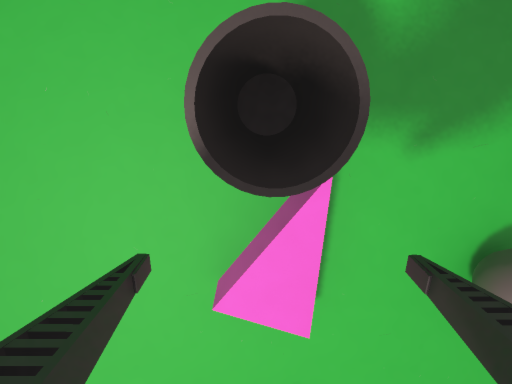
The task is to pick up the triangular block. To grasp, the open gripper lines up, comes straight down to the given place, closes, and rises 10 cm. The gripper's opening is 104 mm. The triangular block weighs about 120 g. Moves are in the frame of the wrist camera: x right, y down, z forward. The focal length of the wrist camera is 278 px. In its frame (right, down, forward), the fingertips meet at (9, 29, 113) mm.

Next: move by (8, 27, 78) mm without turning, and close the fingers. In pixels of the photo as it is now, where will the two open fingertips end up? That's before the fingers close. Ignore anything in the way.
(205, 271) and (356, 272)

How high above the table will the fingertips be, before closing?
23 mm

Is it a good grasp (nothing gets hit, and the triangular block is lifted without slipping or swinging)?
Yes.

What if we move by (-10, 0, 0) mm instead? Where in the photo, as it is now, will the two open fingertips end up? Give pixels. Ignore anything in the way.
(126, 262) and (382, 263)

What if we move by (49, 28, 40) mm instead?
(267, 294) and (455, 294)

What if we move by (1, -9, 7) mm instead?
(160, 237) and (400, 238)

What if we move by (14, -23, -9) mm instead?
(178, 205) and (457, 207)

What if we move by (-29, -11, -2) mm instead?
(76, 235) and (336, 236)

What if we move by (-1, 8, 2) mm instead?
(151, 279) and (402, 280)

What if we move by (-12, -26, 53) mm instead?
(164, 196) and (339, 197)

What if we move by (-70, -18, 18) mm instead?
(17, 213) and (238, 214)
